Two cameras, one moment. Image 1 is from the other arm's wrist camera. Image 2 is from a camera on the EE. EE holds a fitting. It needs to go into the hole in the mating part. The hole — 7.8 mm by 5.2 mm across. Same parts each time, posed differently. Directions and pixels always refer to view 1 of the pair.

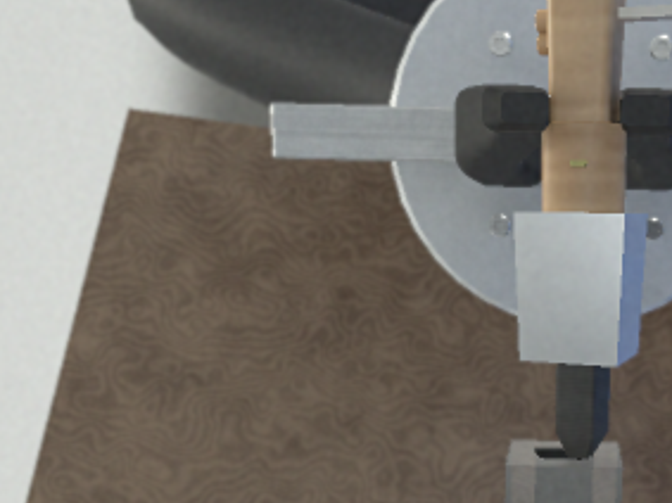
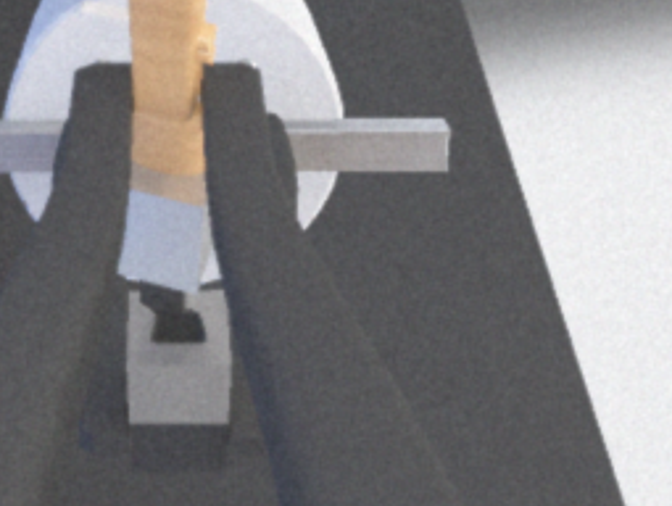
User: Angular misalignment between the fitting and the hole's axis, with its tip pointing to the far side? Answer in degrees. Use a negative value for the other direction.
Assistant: 0
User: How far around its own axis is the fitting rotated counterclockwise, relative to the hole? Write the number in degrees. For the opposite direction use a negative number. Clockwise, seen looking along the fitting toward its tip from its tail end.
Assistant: -17
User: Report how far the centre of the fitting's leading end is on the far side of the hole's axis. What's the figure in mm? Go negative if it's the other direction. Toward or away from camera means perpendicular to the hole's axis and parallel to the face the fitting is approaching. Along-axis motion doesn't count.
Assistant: -2
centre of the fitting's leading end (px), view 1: (578, 456)
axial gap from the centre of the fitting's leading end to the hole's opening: 0 mm

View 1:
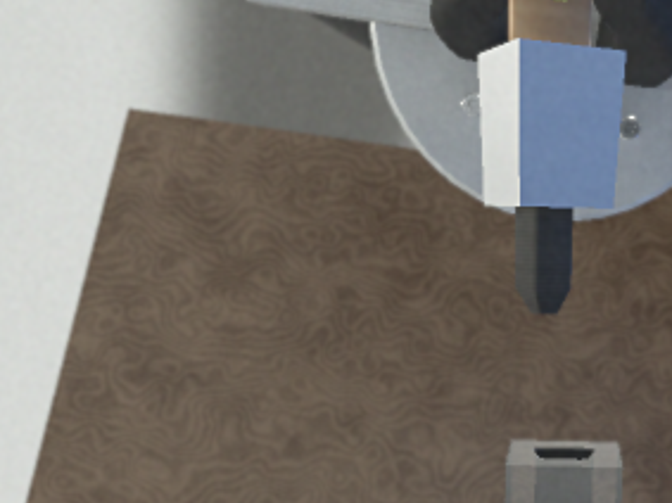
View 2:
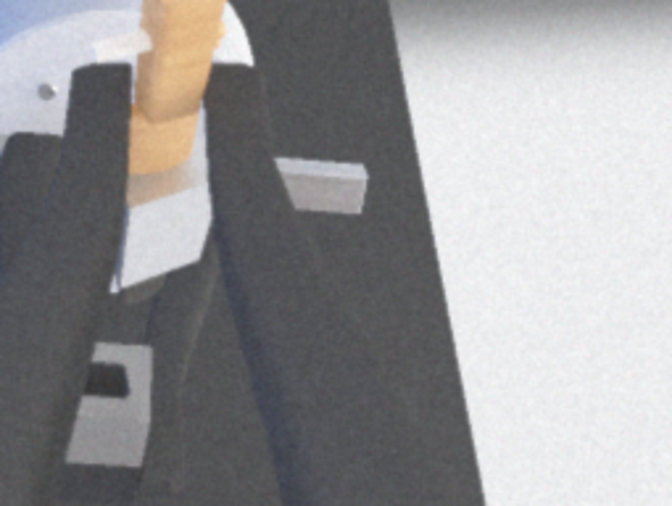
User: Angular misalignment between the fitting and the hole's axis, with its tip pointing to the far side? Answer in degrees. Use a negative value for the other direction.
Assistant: 0
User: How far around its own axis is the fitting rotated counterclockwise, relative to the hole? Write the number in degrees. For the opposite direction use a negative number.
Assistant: 27
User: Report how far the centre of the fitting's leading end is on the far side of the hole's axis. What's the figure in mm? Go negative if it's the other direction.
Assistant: -2
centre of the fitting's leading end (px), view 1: (545, 313)
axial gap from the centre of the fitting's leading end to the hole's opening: 19 mm
